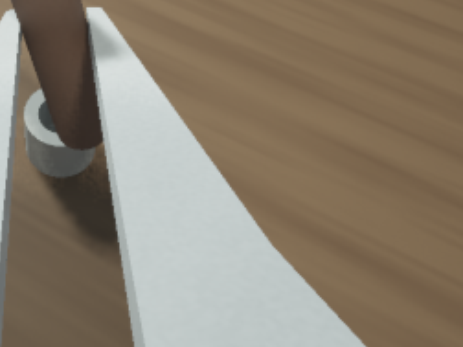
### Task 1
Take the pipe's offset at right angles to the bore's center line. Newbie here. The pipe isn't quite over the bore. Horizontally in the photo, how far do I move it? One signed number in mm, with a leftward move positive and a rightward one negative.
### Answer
+5.0 mm

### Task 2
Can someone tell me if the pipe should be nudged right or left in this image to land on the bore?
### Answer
It should be nudged left.

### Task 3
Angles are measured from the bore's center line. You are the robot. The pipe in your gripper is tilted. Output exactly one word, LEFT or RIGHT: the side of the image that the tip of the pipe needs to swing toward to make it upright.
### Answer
LEFT

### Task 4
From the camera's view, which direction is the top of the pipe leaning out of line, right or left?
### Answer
Left

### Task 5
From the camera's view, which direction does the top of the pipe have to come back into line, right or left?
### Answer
Right

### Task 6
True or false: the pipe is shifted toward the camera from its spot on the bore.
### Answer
True

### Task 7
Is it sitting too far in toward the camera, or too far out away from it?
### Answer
Too far in toward the camera
